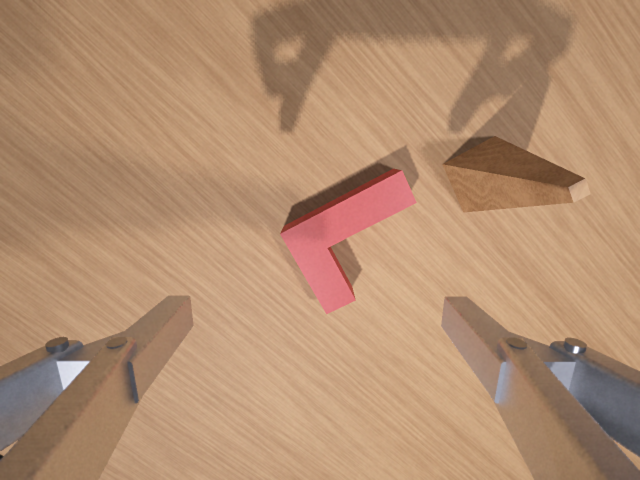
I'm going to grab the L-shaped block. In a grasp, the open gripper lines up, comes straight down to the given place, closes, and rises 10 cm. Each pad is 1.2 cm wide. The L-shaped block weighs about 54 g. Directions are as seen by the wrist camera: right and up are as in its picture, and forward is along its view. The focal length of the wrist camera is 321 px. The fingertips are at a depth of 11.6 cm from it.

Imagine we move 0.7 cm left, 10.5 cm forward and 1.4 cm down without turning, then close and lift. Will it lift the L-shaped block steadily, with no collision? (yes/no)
yes

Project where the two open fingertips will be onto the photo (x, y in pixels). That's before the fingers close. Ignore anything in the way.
(242, 297) and (374, 298)

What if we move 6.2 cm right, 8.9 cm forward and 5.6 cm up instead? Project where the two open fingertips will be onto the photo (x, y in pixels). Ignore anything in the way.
(344, 193) and (486, 193)

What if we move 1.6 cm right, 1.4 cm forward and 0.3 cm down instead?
(244, 310) and (468, 311)
